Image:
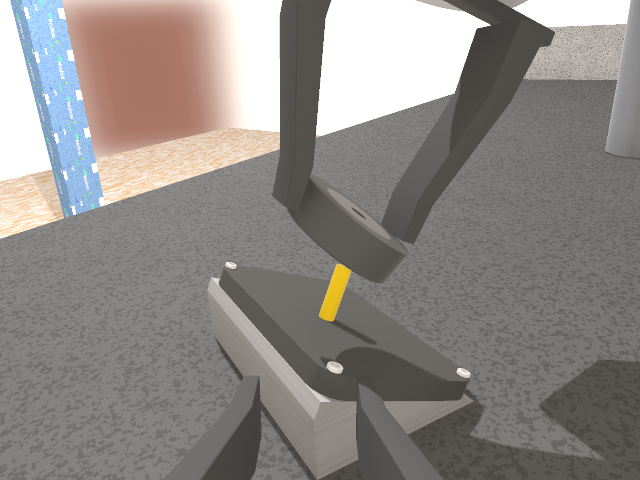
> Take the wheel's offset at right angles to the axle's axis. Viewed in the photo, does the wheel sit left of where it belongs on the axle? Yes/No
Yes
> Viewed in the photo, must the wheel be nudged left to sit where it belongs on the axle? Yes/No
No
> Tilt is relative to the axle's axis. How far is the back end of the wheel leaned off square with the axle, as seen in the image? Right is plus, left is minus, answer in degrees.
19°
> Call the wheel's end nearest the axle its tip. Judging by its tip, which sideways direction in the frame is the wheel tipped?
Left
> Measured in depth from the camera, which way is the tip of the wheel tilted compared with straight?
Away from the camera
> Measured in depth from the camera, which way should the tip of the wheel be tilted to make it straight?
Toward the camera
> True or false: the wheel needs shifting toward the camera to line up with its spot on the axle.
False
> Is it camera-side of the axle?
Yes.
